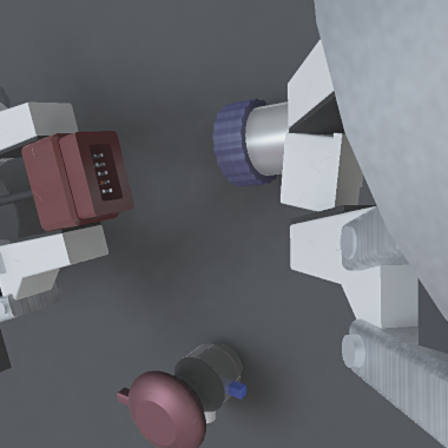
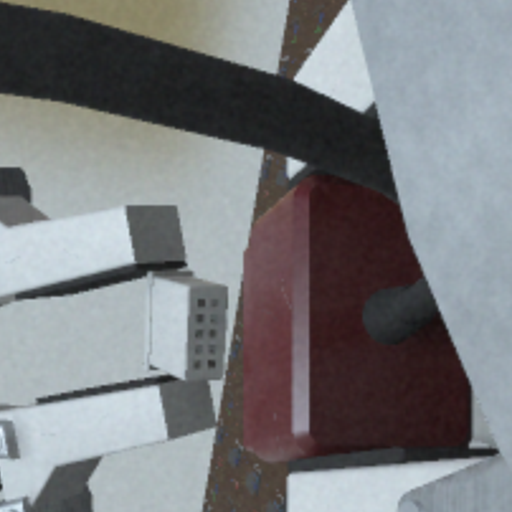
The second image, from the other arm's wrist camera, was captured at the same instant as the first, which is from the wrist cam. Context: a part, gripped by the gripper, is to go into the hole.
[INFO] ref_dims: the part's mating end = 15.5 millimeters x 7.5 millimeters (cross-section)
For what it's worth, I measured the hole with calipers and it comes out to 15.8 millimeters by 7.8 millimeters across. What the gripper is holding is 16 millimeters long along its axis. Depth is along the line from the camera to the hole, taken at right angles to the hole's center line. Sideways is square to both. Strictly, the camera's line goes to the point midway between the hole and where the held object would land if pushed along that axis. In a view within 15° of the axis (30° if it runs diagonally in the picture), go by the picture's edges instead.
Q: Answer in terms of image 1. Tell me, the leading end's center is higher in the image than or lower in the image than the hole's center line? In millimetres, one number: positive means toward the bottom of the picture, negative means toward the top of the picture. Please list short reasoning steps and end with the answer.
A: Leading end at (293, 167), hole at (106, 172)
Gap along the axis ≈ 57.8 mm
Pushed straight in, it lands at (120, 207)
Its miss has a component of 37.8 px toward the bottom of the picture
Scale that way ≈ 3.61 px/mm
Offset = 37.8 / 3.61 = 10.5 mm
So: 10.5
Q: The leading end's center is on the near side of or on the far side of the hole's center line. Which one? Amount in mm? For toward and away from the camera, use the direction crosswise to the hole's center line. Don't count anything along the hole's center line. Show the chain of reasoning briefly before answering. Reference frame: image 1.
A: Image 1: leading end at (293, 167), hole at (106, 172)
Image 2: leading end at (206, 333), hole at (306, 350)
Let g be the gap along the axis, d the offset away from image 1's camera, and s the offset downward in image 1
s ≈ 10.5 mm
In image 1 it looks 39.0 mm out along the axis: 0.67 g + 0.75 d - 0.04 s = 39.0
In image 2 it looks 14.0 mm out along the axis: 0.34 g - 0.83 d - 0.44 s = 14.0
Solving: g = 57.6 mm, d = 1.1 mm
So: 1.1 mm to the far side
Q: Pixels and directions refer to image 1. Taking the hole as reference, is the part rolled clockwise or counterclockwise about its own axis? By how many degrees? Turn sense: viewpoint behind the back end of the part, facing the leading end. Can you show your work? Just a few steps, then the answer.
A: Across its leading end, its midline runs from (290, 202) to (296, 132)
Matched to the hole, that would run from (291, 201) to (294, 132)
So it's rolled about 3° clockwise
So: 3° clockwise
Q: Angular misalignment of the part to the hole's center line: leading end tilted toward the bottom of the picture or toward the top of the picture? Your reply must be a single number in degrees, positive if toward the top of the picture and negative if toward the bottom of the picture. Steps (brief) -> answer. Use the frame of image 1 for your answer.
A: Leading end at (293, 167)
10 mm back along its center line: (328, 173)
If it were straight, that would be at (333, 158)
The difference has a component of 12.6 px toward the bottom of the picture
At about 4.76 px/mm, that's 12.6 / 4.76 = 2.6 mm
Its back end leans asin(2.6 / 10) = 15° that way, so its leading end points toward the top of the picture
So: 15
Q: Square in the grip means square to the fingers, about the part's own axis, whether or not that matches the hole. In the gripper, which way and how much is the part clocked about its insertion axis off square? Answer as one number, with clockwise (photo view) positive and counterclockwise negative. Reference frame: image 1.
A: -8°
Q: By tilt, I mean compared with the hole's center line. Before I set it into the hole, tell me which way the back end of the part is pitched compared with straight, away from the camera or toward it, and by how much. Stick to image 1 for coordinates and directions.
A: Toward the camera by 16°
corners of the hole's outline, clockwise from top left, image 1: (88, 144), (110, 143), (123, 198), (102, 201)
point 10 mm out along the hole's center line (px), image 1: (130, 165)
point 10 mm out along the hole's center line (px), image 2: (280, 361)
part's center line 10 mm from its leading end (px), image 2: (180, 324)
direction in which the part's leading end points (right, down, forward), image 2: [0.45, 0.29, -0.84]
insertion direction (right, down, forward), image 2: [0.24, 0.00, -0.97]
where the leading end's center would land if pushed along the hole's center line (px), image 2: (324, 259)
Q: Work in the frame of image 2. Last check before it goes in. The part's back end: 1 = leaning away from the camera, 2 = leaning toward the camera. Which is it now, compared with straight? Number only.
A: 2
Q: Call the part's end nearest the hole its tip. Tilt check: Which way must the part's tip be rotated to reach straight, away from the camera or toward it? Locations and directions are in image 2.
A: The tip must be rotated 5° toward the camera.
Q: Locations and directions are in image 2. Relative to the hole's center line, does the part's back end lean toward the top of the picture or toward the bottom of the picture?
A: up
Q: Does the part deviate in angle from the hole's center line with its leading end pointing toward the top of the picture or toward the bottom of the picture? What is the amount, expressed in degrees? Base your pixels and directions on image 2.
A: 21° down
